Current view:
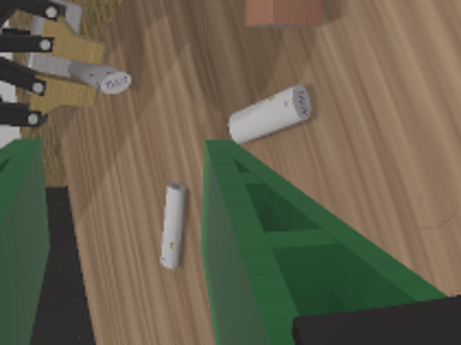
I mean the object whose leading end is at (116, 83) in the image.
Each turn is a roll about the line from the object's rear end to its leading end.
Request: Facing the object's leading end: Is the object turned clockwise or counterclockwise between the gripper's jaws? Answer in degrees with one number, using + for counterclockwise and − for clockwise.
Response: 24

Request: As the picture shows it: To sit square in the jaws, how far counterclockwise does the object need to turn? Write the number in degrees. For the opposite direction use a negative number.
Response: -24

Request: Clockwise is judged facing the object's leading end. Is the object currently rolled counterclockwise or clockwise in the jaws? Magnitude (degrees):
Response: Counterclockwise, 24°

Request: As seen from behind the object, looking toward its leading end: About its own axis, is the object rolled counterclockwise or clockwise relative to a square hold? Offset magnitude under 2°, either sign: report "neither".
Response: Clockwise
